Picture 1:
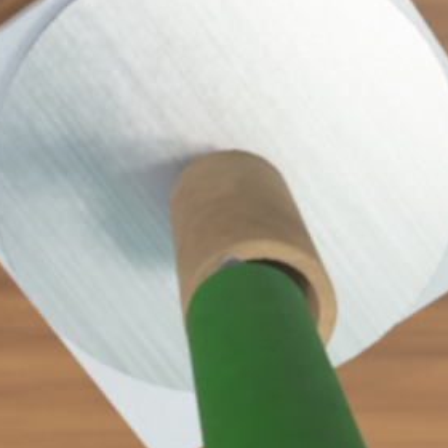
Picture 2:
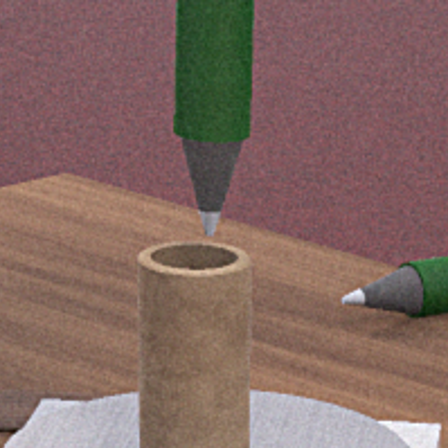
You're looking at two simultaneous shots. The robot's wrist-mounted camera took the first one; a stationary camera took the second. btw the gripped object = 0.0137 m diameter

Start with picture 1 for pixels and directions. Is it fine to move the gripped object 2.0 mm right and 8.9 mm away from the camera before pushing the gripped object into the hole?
Yes. It's already straight, so go ahead.
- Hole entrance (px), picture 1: (260, 314)
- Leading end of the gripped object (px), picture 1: (230, 260)
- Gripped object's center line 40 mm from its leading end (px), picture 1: (272, 414)
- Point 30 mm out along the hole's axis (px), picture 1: (294, 437)
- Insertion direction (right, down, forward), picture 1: [0.00, -0.25, 0.97]
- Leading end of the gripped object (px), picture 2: (209, 234)
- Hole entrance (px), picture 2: (194, 256)
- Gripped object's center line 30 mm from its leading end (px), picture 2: (213, 72)
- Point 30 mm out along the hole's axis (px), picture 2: (194, 92)
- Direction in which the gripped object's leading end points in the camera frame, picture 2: [-0.08, 0.93, 0.37]
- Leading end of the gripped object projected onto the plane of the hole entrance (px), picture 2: (209, 243)
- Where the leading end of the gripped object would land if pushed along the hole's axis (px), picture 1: (229, 255)
